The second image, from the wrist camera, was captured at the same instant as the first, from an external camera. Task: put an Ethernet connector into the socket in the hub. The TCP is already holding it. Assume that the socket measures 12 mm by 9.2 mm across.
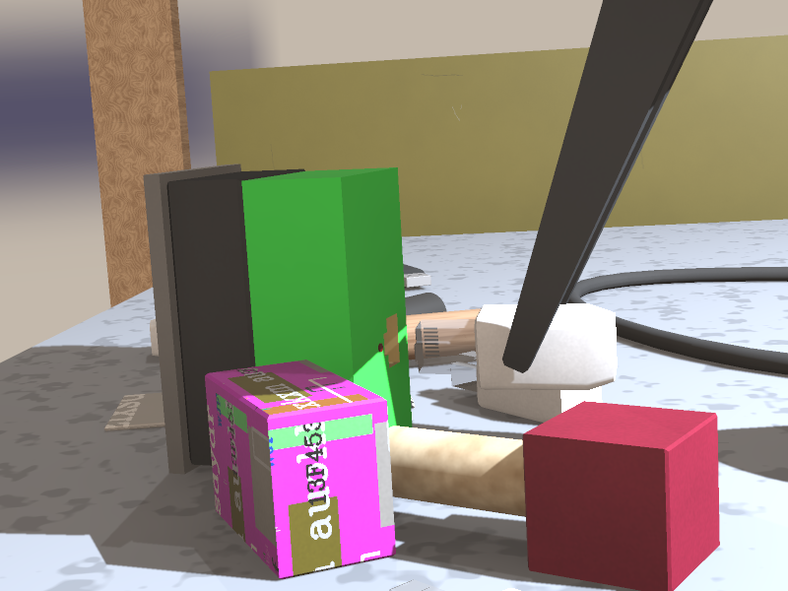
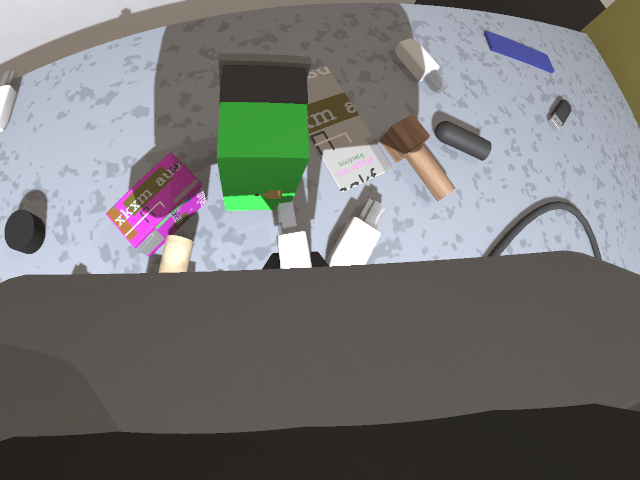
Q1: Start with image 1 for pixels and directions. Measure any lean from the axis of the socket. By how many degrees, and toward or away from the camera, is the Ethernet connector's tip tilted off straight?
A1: 7 degrees, toward the camera.
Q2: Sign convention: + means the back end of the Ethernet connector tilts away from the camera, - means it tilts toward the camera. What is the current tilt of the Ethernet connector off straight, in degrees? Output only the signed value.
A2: +7
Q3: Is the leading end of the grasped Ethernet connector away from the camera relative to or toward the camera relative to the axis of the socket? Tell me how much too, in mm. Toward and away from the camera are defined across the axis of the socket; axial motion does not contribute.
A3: 6 mm away
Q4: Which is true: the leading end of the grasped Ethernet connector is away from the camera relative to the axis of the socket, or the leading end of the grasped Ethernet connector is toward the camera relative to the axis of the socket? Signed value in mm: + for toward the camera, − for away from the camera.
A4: -6
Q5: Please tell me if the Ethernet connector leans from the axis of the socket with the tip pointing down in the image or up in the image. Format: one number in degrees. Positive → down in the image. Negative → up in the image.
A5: +1
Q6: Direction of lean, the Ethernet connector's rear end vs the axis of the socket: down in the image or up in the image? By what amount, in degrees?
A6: 1° up
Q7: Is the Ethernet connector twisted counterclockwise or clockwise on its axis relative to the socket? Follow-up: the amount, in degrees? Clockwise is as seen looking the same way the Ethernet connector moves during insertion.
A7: 8° counterclockwise
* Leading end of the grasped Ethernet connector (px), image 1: (419, 346)
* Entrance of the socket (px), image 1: (393, 340)
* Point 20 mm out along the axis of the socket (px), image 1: (472, 341)
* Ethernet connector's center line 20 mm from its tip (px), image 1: (501, 346)
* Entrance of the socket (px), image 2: (274, 194)
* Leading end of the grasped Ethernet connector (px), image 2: (286, 205)
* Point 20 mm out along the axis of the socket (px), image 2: (275, 235)
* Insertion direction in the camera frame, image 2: [-0.06, -0.98, 0.20]
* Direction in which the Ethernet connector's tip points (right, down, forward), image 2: [-0.18, -0.97, 0.16]
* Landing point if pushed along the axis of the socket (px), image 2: (285, 196)
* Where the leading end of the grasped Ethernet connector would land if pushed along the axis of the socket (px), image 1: (401, 346)
